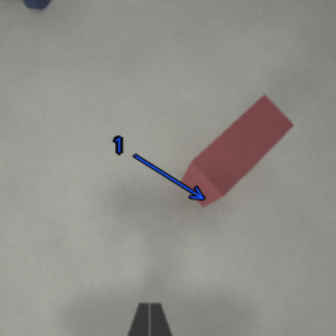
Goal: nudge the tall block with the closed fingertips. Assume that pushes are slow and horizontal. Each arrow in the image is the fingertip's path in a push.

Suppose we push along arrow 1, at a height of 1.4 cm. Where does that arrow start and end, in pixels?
From [135, 155] to [202, 198]

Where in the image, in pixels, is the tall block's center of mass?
[231, 156]

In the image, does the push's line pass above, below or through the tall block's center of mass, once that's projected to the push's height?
Below it

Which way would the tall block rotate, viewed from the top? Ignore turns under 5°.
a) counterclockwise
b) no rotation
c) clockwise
a
